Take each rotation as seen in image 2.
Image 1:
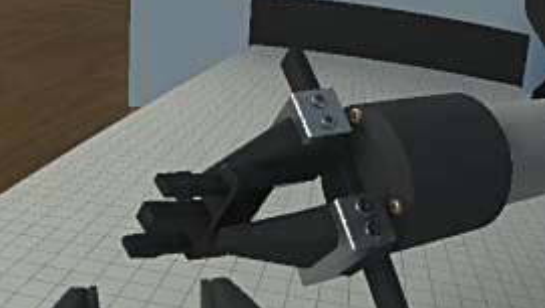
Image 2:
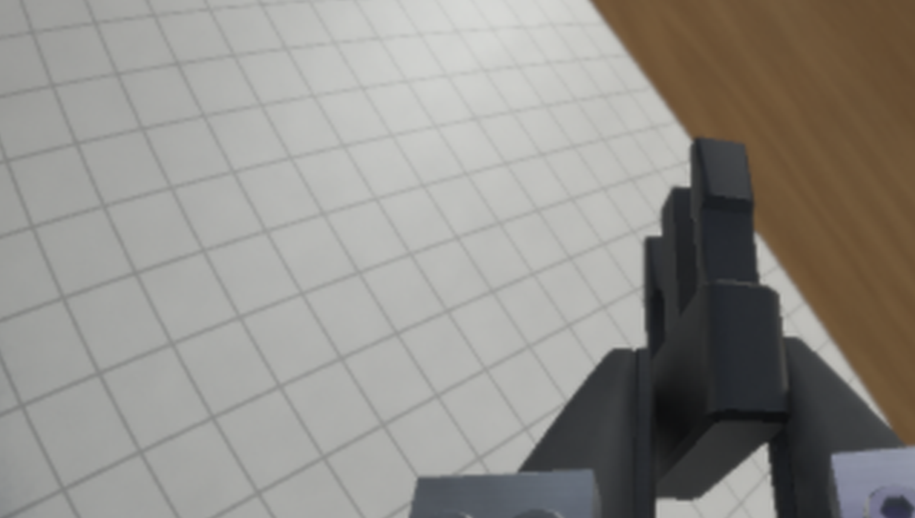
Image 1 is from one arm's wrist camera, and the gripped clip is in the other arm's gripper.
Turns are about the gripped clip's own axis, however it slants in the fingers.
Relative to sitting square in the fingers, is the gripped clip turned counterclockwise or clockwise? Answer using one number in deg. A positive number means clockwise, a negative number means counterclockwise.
19

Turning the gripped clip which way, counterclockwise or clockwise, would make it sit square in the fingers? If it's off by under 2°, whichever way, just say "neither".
counterclockwise

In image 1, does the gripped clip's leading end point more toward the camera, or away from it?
toward
